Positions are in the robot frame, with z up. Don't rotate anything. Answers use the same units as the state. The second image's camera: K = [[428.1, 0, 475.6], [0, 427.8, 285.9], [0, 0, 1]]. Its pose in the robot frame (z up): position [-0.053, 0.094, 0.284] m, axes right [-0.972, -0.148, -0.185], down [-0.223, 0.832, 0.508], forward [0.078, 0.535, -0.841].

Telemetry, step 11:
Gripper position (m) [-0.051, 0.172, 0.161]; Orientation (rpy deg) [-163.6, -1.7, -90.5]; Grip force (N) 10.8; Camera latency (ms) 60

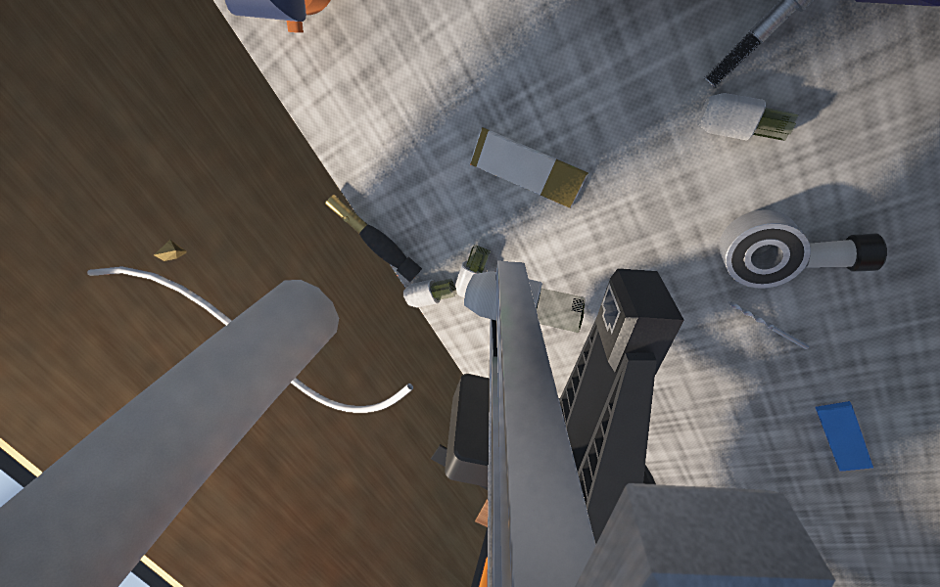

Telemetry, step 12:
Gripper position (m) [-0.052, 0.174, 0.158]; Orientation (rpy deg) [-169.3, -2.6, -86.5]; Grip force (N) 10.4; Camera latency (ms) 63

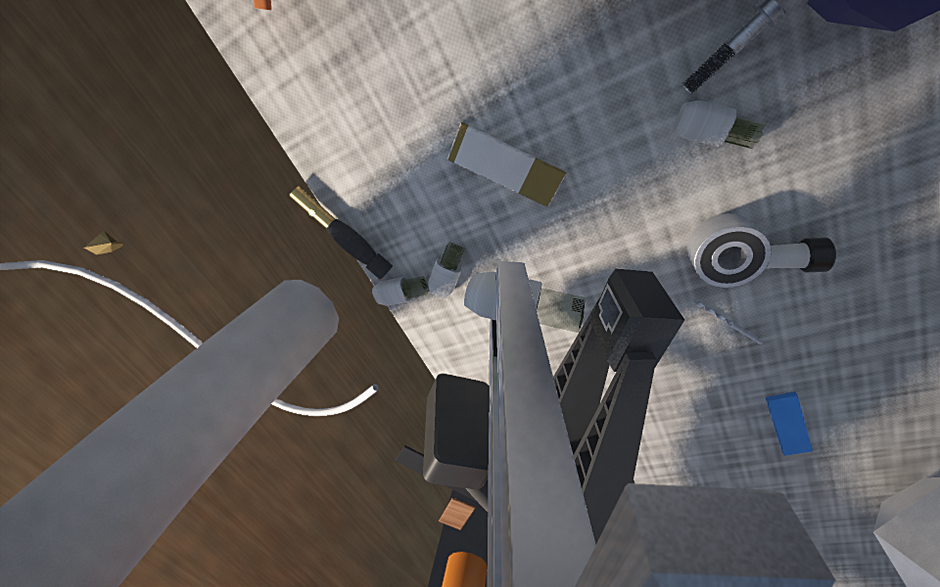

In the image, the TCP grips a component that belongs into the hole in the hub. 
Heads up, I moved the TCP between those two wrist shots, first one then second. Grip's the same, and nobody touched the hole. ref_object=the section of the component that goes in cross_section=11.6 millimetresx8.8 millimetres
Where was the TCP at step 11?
[-0.051, 0.172, 0.161]
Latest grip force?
10.4 N
